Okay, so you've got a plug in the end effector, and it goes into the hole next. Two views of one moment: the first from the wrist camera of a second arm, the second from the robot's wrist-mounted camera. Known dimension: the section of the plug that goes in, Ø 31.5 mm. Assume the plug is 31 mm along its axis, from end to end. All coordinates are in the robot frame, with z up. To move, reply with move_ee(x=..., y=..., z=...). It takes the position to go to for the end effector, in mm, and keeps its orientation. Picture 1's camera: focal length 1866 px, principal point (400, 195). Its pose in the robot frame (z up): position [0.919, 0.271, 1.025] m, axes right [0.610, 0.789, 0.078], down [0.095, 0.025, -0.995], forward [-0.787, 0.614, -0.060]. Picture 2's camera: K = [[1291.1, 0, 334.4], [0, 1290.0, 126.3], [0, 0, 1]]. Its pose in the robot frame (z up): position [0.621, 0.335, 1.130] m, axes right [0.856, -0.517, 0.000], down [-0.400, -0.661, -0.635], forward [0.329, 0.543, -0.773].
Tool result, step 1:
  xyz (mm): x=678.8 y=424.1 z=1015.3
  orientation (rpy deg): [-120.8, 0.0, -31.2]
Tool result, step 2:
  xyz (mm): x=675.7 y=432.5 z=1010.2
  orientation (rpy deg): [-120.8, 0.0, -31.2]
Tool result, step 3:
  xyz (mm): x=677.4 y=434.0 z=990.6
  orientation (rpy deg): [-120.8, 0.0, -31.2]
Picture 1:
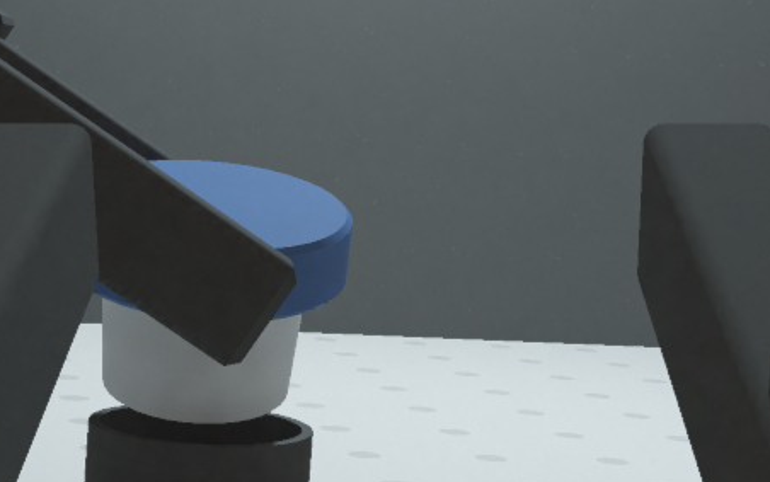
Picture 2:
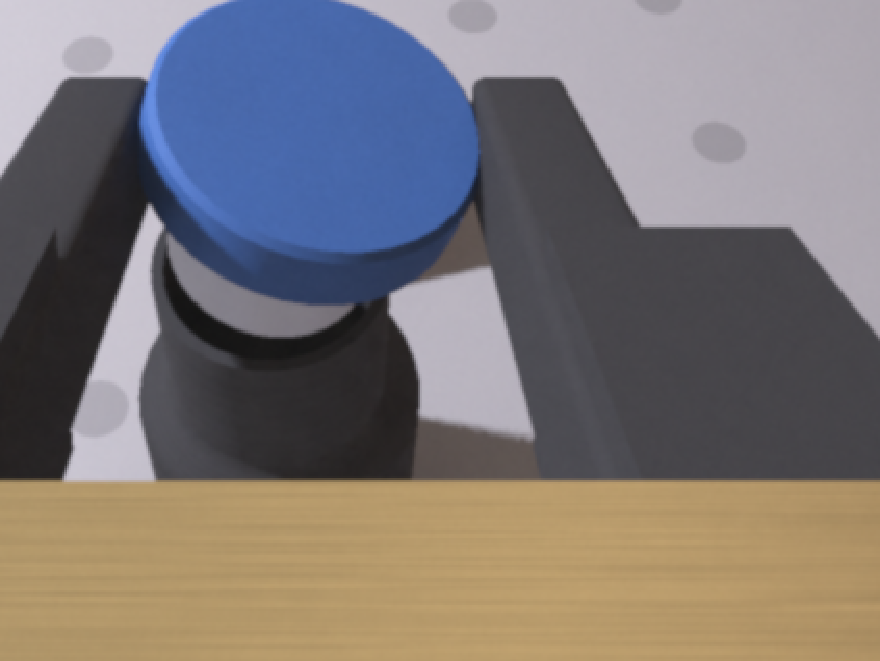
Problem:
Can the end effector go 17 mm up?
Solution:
move_ee(x=677.4, y=434.0, z=1007.6)

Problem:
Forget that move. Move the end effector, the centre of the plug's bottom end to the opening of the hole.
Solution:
move_ee(x=678.1, y=435.2, z=984.1)
